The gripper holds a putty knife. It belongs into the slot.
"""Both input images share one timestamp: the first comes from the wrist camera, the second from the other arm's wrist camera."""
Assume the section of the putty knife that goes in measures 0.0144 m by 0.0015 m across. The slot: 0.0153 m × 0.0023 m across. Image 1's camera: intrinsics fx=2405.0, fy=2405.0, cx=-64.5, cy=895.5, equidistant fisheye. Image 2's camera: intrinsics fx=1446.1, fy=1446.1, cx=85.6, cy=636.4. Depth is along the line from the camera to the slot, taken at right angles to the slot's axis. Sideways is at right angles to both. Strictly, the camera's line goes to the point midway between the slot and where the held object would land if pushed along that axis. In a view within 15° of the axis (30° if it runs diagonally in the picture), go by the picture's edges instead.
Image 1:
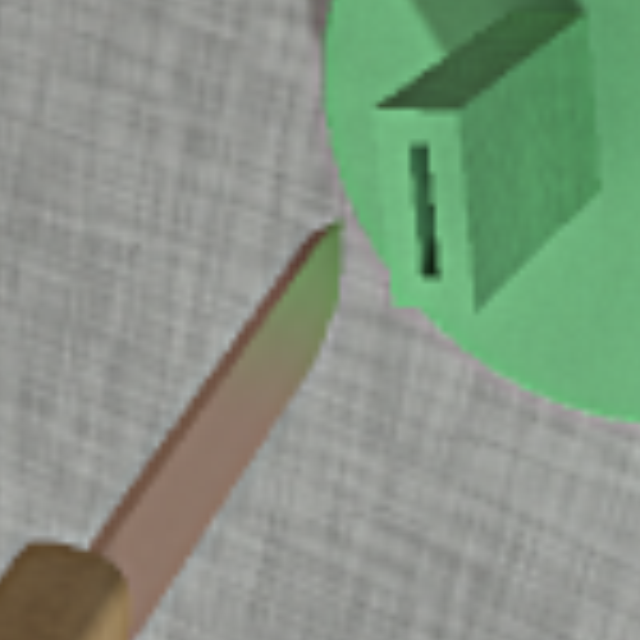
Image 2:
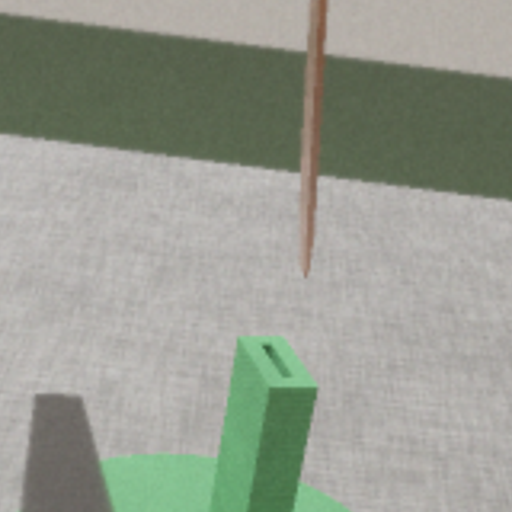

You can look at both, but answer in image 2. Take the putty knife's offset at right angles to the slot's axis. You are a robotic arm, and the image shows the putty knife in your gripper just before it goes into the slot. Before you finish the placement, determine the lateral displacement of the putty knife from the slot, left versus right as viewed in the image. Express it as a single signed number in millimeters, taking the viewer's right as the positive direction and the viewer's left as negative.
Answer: +2 mm
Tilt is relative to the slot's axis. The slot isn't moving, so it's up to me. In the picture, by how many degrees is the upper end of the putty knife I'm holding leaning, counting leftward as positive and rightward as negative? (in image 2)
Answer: 7°
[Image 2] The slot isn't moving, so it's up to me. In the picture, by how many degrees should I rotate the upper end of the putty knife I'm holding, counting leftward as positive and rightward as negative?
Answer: -7°
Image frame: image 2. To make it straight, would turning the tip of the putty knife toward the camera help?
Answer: No
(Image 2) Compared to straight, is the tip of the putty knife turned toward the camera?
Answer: Yes
